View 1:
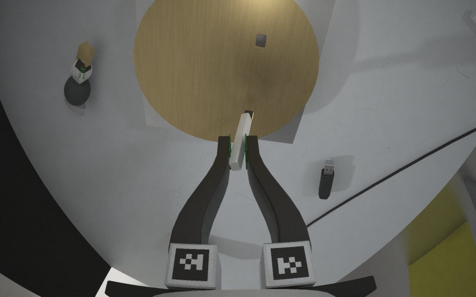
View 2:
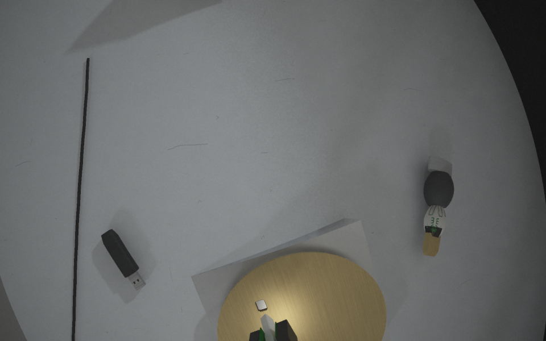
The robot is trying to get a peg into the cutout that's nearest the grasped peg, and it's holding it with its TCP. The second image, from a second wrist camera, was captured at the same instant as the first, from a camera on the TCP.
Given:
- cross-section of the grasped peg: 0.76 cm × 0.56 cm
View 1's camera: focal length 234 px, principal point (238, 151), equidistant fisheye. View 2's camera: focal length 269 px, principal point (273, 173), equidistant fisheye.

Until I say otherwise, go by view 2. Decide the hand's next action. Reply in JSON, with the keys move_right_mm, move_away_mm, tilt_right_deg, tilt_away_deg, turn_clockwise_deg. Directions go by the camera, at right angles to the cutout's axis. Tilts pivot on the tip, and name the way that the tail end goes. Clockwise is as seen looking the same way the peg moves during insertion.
{"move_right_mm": -3.3, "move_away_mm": -5.1, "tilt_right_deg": -5, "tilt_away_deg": 5, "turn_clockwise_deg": 26}

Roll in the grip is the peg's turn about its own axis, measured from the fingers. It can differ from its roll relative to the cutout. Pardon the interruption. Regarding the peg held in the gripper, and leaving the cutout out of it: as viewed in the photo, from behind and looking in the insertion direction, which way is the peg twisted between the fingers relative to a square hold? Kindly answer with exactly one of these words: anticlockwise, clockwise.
anticlockwise

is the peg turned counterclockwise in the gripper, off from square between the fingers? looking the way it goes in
yes
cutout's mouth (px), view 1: (248, 115)
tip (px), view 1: (246, 117)
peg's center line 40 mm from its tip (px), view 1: (236, 159)
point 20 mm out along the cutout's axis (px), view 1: (247, 131)
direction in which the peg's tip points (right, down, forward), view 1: [0.17, -0.70, 0.70]
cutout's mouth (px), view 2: (261, 305)
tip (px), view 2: (266, 319)
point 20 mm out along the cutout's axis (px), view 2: (261, 318)
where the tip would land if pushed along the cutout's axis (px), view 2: (266, 312)
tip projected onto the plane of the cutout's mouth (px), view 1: (247, 108)

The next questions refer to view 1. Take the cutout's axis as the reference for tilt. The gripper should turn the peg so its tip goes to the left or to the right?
So the tip goes to the left.
